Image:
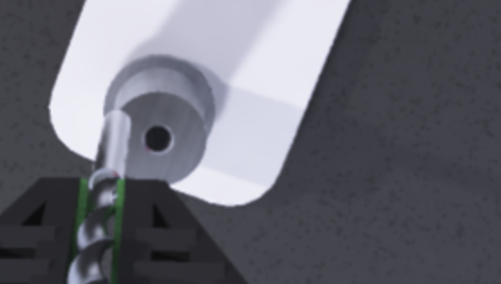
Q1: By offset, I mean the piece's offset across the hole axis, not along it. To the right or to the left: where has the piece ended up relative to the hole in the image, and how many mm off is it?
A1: To the left, 7 mm
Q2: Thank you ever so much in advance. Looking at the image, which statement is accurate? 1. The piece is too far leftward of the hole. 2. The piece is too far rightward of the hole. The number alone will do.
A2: 1
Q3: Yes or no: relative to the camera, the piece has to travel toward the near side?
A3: No
